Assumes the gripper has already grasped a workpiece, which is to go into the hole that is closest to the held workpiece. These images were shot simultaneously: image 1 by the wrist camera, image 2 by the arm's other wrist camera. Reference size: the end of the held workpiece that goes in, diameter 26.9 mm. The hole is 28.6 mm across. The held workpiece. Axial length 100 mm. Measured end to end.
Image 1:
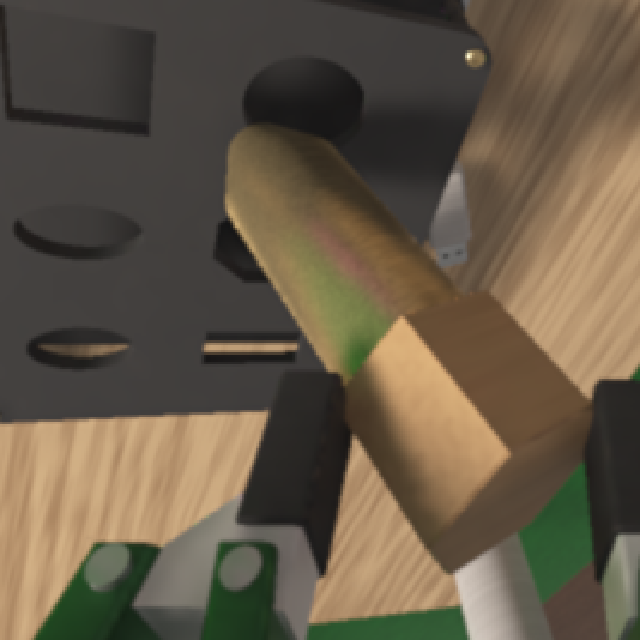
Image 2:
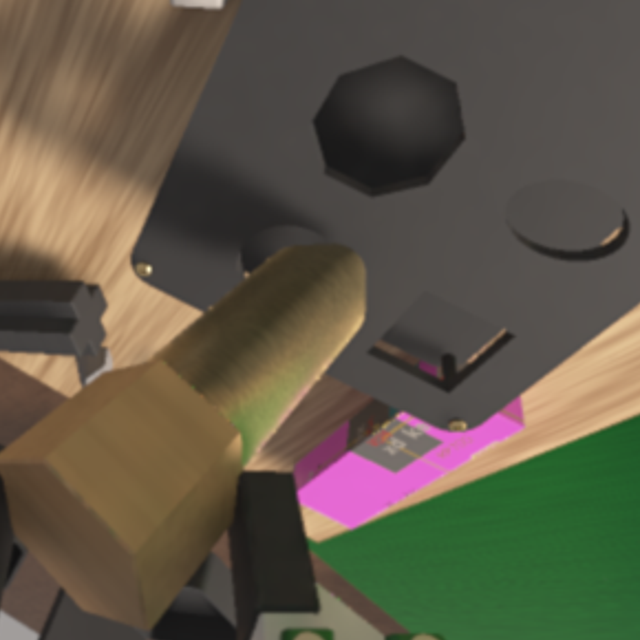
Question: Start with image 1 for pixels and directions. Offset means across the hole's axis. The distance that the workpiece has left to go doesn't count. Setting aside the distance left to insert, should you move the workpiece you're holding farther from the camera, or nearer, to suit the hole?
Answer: Nearer
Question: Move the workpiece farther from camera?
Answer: No
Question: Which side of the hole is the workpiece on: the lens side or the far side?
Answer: the far side
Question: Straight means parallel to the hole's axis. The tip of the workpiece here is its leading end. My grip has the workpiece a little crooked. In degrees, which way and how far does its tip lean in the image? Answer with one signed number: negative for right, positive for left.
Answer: 21.8°
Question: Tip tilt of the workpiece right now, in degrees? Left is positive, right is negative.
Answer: +21.8°
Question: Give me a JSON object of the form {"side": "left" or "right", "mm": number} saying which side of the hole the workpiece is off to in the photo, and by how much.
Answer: {"side": "left", "mm": 11.3}
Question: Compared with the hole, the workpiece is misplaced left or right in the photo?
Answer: Left
